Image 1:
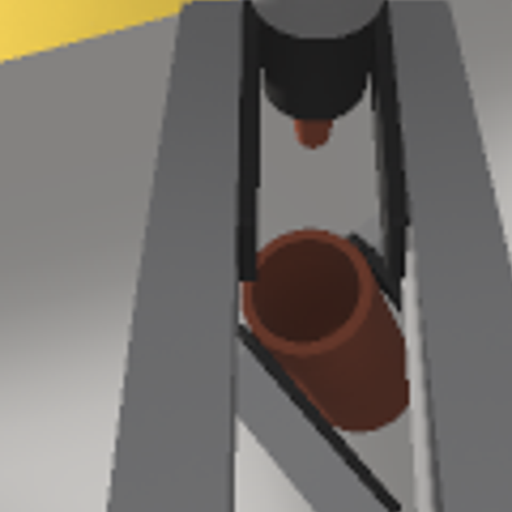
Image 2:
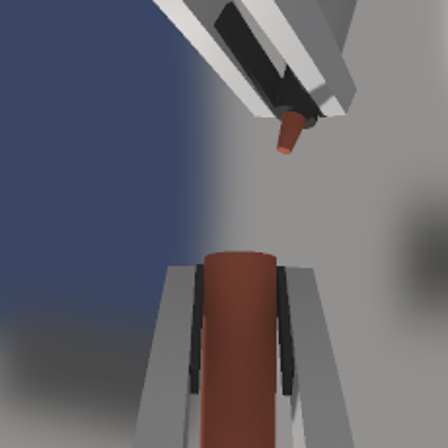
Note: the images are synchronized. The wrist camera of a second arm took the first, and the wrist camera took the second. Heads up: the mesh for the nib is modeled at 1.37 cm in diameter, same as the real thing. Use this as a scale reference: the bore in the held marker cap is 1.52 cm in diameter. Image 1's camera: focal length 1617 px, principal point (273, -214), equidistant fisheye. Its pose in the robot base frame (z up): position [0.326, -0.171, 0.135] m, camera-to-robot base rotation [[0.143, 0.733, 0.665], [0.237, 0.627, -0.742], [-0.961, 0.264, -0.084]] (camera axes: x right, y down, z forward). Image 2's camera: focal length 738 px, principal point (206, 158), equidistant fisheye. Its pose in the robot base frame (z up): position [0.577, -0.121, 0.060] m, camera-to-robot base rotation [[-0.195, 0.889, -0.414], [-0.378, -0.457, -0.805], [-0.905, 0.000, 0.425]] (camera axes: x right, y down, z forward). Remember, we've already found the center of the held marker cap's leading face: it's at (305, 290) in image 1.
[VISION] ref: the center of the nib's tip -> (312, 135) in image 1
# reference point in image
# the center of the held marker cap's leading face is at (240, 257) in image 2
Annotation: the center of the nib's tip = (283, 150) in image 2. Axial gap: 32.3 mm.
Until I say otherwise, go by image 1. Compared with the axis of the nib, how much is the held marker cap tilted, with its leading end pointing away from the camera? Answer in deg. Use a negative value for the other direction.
-14
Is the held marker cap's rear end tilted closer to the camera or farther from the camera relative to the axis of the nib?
farther
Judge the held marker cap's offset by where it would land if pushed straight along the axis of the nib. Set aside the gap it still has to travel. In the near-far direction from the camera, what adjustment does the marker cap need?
Move it farther from the camera.
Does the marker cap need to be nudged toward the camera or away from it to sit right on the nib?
Away from it
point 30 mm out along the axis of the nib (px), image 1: (308, 266)
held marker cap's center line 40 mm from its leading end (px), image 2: (238, 416)
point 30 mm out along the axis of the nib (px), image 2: (249, 253)
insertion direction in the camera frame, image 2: [0.33, -0.88, 0.35]
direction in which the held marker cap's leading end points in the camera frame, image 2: [0.02, -0.95, 0.31]
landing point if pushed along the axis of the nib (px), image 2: (277, 146)
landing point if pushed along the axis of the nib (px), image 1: (309, 151)
